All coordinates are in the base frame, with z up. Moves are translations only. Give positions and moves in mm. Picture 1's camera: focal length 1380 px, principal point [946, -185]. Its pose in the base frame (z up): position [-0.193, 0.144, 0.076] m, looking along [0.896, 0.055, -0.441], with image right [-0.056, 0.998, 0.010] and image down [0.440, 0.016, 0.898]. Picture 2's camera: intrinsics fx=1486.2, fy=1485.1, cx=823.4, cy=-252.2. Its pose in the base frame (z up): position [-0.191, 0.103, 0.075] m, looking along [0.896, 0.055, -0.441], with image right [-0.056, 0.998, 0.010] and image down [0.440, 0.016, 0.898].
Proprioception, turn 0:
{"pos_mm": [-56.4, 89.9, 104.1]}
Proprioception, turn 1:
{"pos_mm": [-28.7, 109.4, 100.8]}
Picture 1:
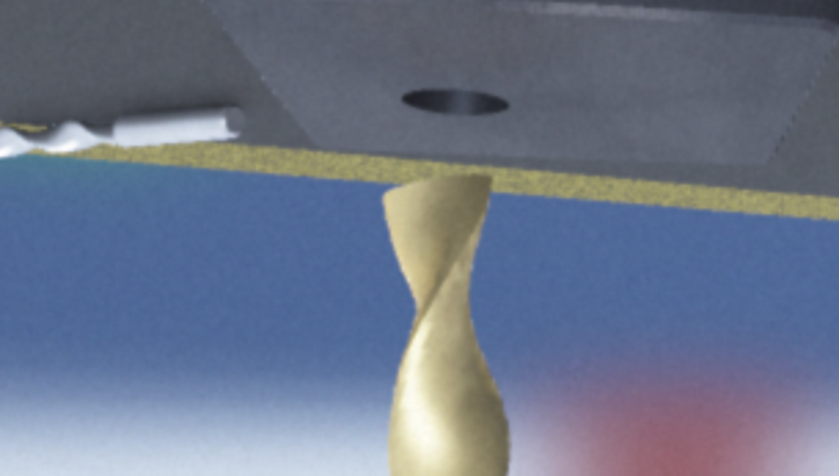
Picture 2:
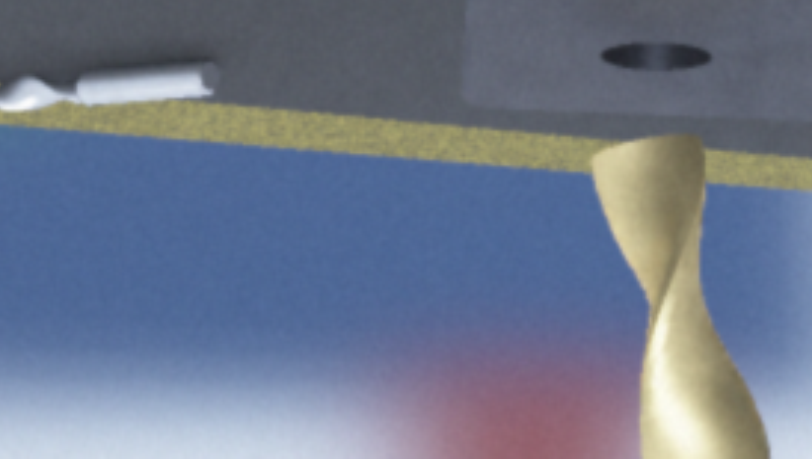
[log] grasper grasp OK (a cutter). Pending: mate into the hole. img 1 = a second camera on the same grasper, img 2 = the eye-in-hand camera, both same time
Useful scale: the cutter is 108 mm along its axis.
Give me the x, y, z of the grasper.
[-28.7, 109.4, 100.8]
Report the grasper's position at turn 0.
[-56.4, 89.9, 104.1]
